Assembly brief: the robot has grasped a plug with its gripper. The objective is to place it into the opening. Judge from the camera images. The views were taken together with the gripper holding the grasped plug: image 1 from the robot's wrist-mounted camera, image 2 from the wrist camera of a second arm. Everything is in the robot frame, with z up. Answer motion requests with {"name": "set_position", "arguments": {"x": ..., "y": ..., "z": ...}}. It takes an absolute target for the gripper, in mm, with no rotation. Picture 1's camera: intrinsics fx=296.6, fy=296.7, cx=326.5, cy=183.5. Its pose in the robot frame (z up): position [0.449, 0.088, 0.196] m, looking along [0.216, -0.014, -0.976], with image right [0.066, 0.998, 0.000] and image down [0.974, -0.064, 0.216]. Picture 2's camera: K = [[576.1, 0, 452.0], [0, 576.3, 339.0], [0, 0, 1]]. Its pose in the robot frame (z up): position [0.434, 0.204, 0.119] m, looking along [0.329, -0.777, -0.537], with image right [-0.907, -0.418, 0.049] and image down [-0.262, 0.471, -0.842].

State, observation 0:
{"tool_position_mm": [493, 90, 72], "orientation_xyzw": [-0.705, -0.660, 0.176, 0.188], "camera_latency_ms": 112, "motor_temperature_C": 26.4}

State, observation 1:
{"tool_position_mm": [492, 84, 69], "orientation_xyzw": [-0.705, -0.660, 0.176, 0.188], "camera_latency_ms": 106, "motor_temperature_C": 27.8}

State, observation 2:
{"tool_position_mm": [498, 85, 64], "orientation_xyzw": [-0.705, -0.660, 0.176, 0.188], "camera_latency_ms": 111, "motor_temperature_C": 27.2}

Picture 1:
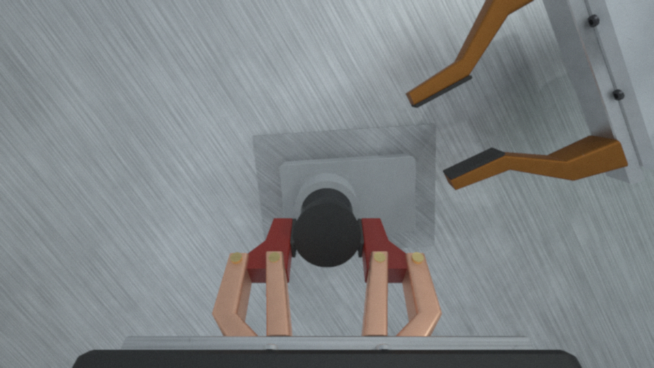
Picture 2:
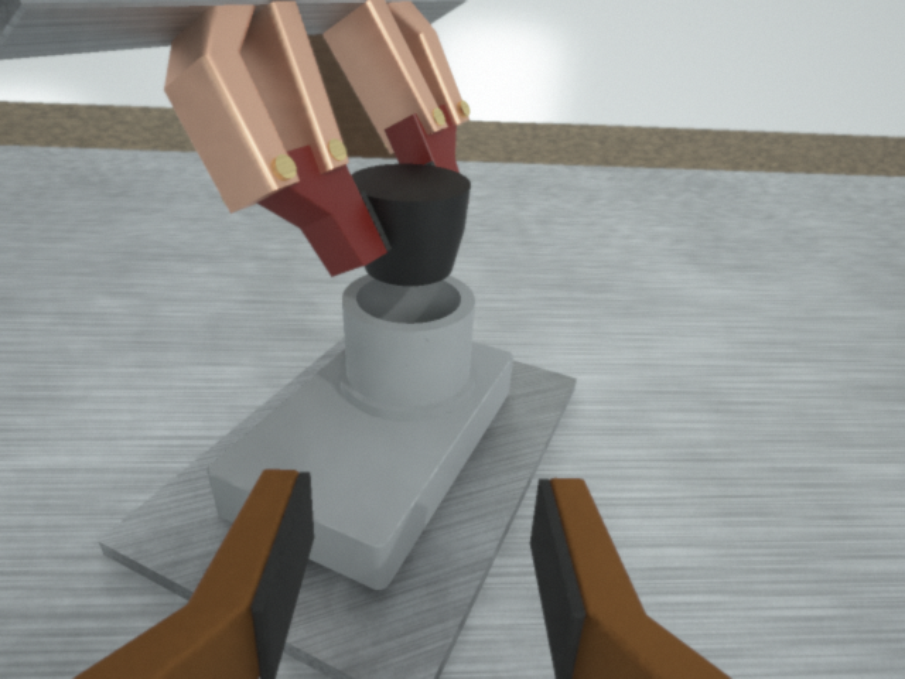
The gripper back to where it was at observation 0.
{"name": "set_position", "arguments": {"x": 493, "y": 90, "z": 72}}

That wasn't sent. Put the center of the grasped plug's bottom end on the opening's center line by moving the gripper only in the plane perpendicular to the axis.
{"name": "set_position", "arguments": {"x": 498, "y": 85, "z": 64}}
